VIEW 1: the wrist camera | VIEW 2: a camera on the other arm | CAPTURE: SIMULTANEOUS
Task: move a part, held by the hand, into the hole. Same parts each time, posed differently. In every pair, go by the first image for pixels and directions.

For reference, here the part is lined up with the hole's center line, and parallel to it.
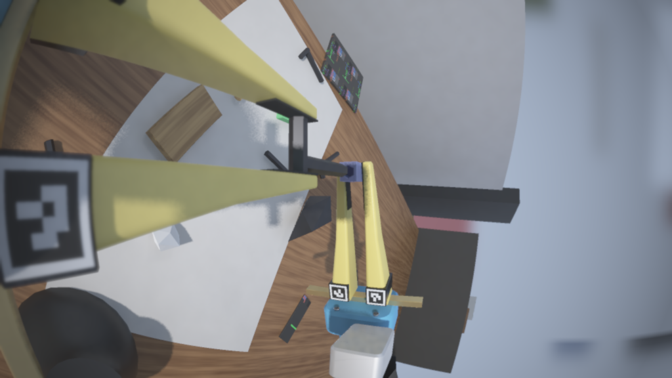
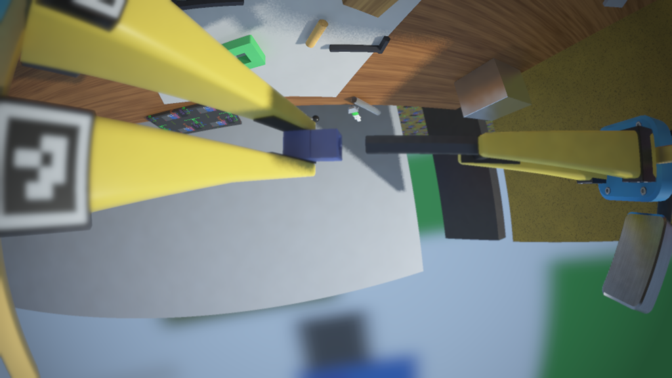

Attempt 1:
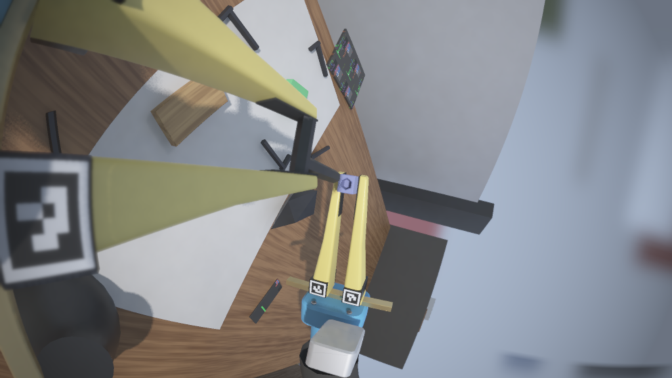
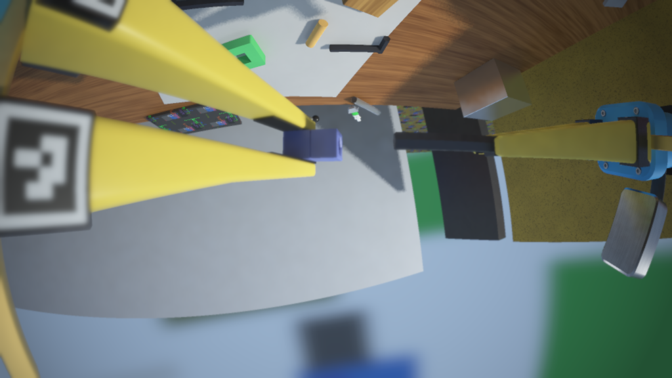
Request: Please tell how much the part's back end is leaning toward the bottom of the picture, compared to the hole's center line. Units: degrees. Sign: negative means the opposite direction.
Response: -5.0

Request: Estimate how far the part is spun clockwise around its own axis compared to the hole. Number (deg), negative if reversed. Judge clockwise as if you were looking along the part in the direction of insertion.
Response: -1.6

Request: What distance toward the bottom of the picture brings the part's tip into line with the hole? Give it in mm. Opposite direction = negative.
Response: 5

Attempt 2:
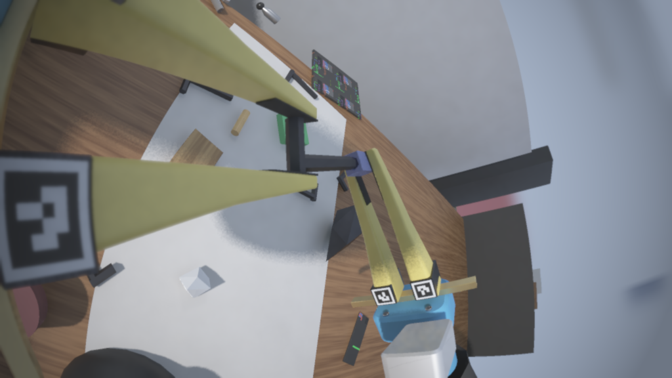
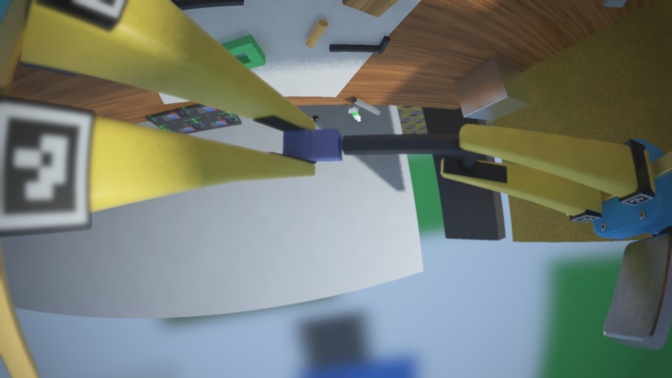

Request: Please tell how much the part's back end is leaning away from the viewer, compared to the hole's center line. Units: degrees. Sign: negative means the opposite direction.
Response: -0.7

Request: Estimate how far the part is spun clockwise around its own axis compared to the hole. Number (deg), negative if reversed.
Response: 17.3

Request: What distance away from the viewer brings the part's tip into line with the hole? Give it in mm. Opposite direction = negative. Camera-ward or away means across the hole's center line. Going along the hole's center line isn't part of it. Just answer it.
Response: 0

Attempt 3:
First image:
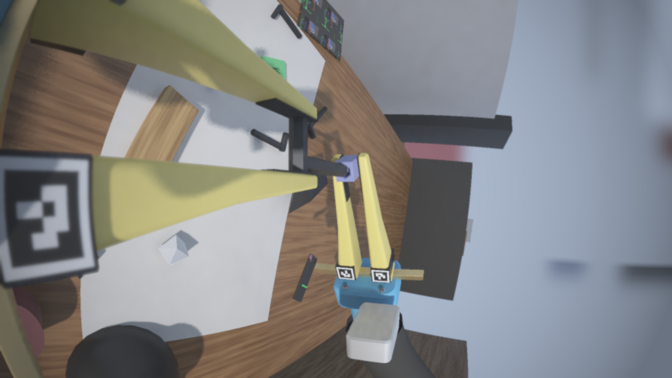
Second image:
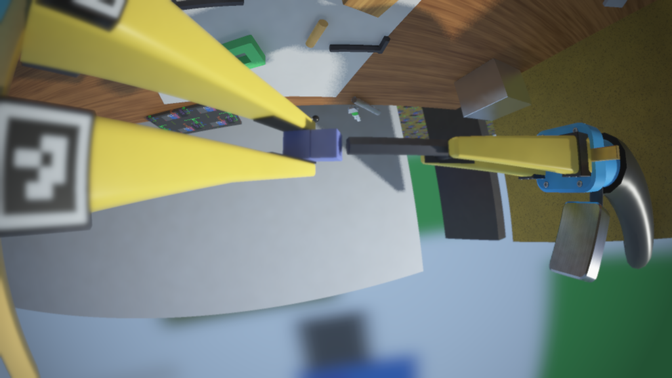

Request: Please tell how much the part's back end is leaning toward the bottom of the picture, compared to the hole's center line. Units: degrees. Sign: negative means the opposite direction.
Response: -17.4

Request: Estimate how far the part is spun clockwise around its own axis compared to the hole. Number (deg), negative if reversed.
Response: 0.0

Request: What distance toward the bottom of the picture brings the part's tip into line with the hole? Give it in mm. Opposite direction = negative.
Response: 2

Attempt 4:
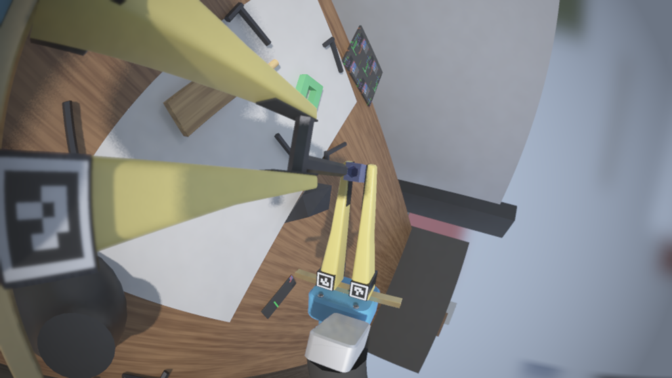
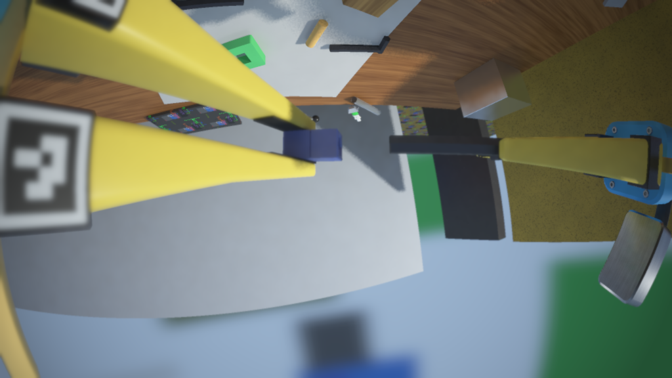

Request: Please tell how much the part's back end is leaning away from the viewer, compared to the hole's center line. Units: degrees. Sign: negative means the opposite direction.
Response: -0.1

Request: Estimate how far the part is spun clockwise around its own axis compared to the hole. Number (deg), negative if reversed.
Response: 0.0

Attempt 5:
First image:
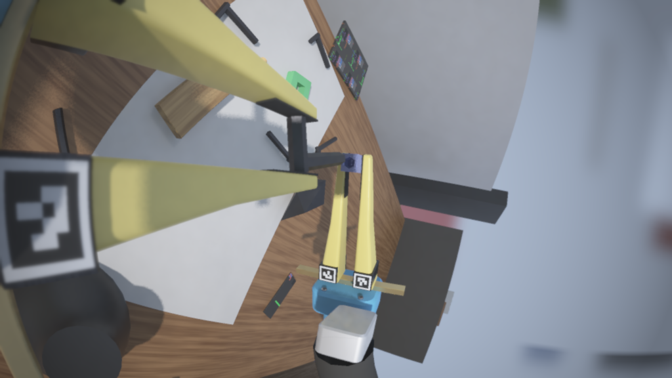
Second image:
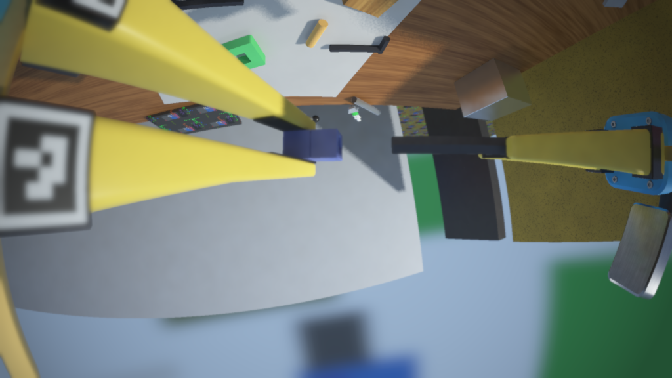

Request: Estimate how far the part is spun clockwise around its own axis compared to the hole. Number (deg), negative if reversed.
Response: -6.9
